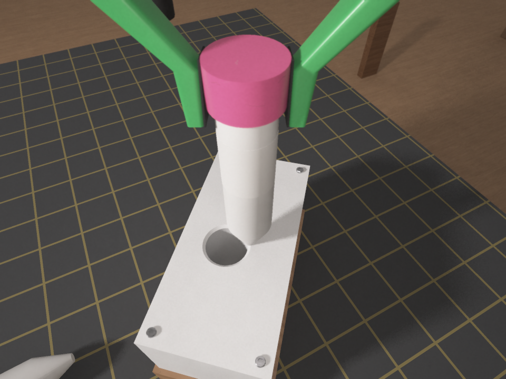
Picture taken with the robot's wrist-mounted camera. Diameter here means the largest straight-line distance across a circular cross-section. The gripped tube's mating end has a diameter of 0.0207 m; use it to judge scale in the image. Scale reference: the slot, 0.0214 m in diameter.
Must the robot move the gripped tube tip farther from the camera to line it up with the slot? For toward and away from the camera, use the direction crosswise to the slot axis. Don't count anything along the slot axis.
No

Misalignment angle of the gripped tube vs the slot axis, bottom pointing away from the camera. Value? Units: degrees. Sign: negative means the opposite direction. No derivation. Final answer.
0

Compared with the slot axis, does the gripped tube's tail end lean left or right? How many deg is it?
0 degrees

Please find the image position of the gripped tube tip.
[249, 241]

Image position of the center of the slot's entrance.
[226, 244]

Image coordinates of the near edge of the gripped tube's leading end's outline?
[250, 245]

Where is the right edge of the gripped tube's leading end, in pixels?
[254, 240]

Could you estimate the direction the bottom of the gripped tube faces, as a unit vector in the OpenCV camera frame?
[0.01, 0.63, 0.78]

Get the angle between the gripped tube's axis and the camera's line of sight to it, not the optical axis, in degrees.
30 degrees

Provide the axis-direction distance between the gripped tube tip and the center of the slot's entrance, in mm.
0 mm

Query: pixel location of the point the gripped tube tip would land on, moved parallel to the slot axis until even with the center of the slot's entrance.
[249, 241]
